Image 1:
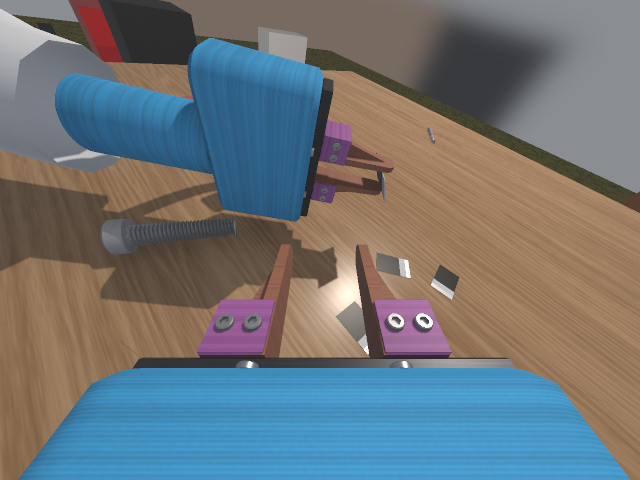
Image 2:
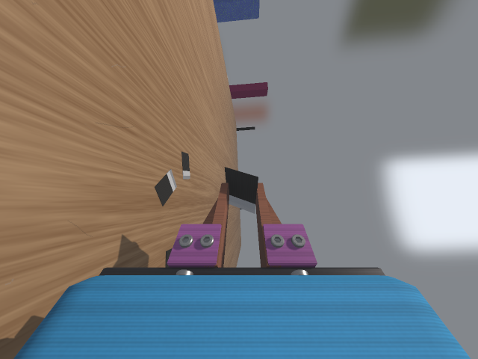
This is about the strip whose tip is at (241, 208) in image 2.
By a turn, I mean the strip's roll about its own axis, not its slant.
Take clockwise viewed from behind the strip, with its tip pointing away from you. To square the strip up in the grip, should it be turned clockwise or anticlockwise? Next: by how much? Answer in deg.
Anticlockwise, 25 deg
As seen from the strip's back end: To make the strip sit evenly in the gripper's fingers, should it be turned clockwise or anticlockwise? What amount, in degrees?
Anticlockwise, 25 deg
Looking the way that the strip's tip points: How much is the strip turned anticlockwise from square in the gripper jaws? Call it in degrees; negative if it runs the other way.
-25
